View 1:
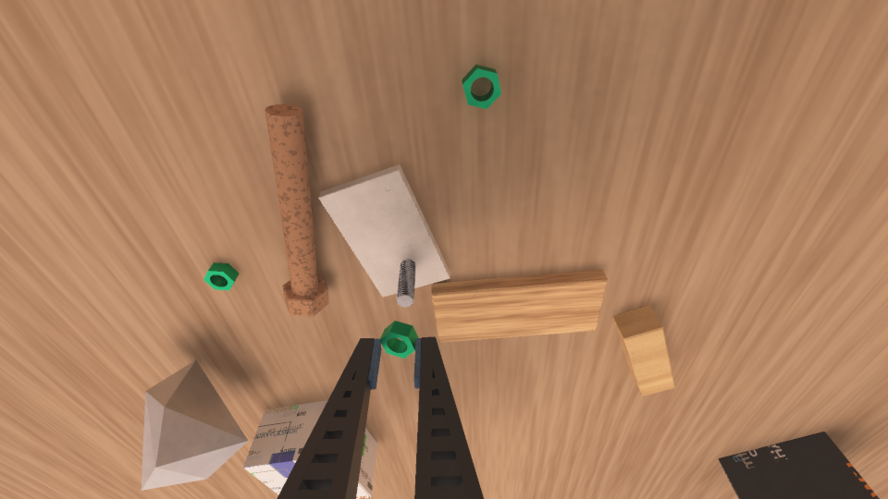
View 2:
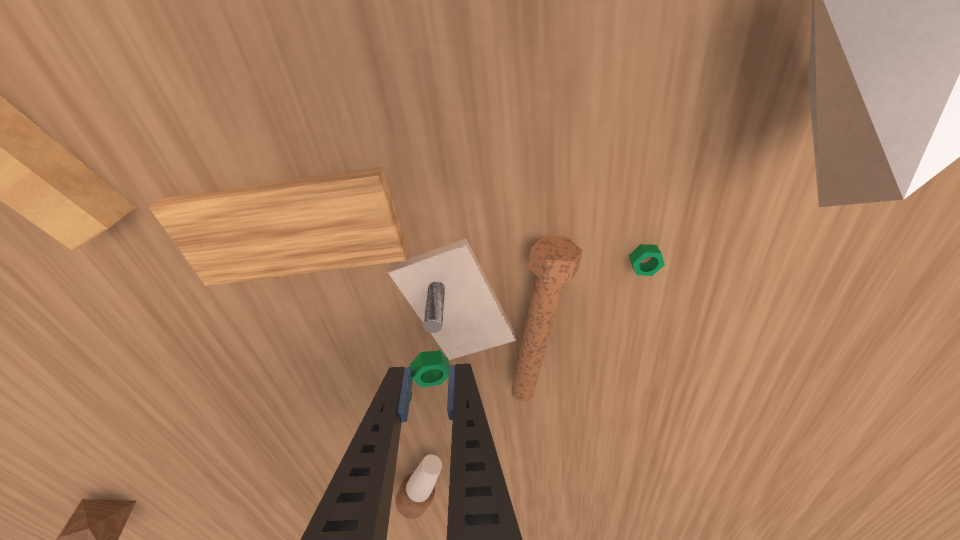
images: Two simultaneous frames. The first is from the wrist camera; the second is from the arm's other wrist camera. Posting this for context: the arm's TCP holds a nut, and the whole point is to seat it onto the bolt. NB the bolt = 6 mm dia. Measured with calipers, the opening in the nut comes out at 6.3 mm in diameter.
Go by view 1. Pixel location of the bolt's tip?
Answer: (405, 301)
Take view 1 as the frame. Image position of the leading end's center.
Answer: (402, 333)
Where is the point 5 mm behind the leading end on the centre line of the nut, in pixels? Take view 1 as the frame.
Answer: (397, 345)
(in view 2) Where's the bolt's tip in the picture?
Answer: (432, 326)
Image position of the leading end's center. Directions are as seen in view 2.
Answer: (429, 361)
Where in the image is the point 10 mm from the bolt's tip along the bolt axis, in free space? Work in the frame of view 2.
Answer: (430, 351)
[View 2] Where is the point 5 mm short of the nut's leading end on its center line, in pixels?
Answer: (431, 375)
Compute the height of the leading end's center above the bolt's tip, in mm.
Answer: 14
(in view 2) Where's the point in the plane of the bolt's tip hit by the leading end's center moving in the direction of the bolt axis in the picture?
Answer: (432, 326)
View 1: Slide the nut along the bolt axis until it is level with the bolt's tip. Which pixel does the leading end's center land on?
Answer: (405, 301)
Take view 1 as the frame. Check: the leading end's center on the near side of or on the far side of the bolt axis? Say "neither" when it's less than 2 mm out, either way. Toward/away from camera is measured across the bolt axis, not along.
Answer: neither
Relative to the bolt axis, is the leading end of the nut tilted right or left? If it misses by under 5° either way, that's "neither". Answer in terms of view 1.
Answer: right
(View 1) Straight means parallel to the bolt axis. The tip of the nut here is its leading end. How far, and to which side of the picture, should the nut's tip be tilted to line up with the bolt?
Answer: 13° to the left
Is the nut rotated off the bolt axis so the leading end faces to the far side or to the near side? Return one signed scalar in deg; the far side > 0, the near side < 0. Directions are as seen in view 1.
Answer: 3
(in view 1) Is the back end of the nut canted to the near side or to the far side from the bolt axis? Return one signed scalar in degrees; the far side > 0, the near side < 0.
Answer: -3
